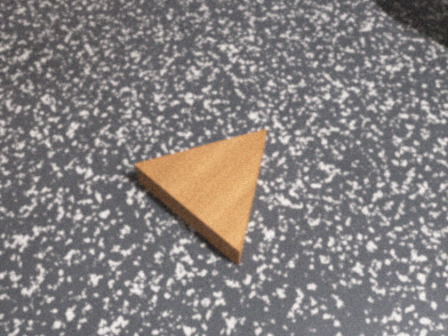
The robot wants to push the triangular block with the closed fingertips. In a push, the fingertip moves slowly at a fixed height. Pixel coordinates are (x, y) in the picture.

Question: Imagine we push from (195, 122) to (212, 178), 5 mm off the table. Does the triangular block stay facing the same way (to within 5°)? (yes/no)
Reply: yes
